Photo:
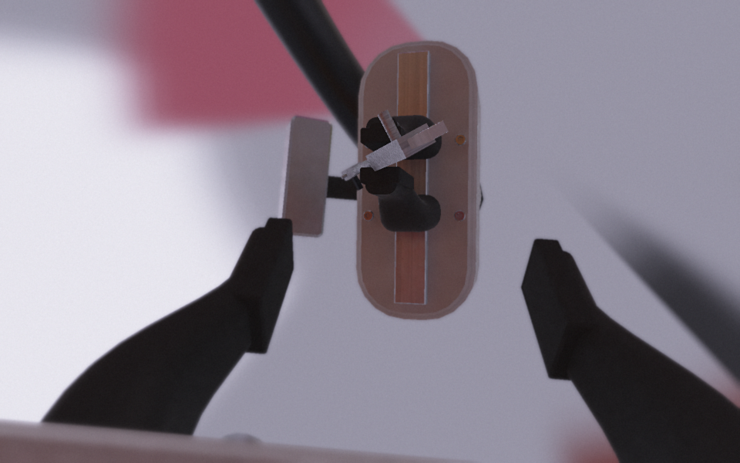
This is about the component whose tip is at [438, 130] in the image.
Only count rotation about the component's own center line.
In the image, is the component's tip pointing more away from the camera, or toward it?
toward

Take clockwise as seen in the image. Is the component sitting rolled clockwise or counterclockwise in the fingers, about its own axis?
counterclockwise
